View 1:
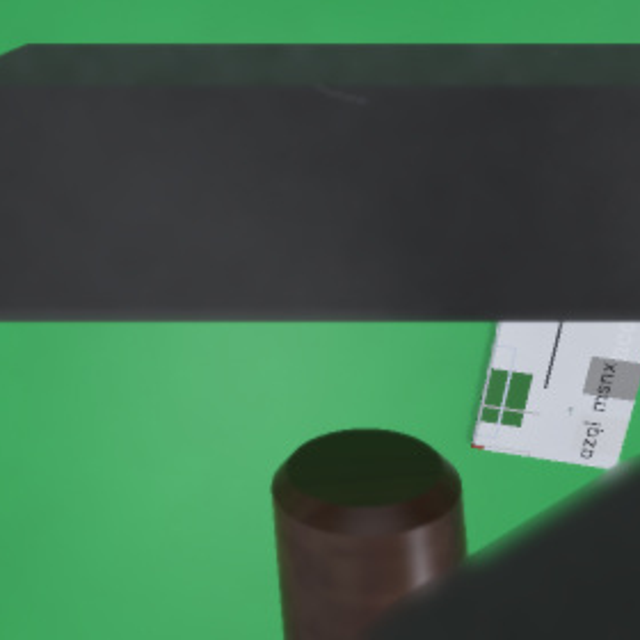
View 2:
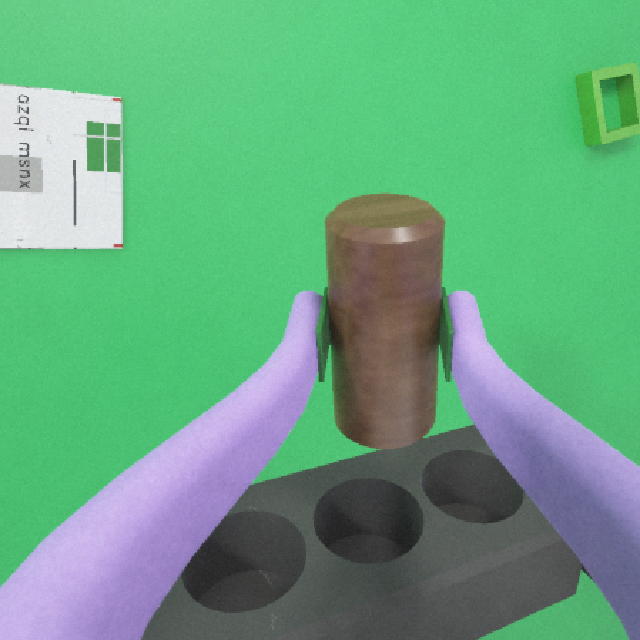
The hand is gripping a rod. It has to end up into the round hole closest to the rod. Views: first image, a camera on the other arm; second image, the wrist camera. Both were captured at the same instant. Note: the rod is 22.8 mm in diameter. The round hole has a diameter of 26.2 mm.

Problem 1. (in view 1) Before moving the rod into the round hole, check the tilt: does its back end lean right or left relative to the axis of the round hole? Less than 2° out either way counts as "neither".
Right
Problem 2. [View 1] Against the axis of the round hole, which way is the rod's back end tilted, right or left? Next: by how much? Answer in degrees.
5.1° right
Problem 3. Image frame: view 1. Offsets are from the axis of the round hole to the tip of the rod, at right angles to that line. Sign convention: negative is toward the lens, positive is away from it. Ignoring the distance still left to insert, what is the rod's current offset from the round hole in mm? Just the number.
0.7
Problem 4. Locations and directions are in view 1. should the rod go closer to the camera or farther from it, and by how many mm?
closer to the camera, 0.7 mm
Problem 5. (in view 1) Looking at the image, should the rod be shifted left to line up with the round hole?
No
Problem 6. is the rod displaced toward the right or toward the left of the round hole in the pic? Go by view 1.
toward the left
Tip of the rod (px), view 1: [363, 464]
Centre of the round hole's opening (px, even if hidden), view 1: [392, 255]
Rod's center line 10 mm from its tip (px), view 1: [370, 549]
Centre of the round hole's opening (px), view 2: [368, 517]
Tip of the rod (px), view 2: [384, 419]
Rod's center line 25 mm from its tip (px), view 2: [384, 323]
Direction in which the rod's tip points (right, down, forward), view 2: [0.00, 0.91, 0.42]
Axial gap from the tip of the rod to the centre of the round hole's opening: 25.8 mm
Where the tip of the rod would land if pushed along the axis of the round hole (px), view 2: [379, 509]
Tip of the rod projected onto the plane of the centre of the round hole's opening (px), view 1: [363, 252]
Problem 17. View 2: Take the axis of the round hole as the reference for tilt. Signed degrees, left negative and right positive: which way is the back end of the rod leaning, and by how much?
-2.9°
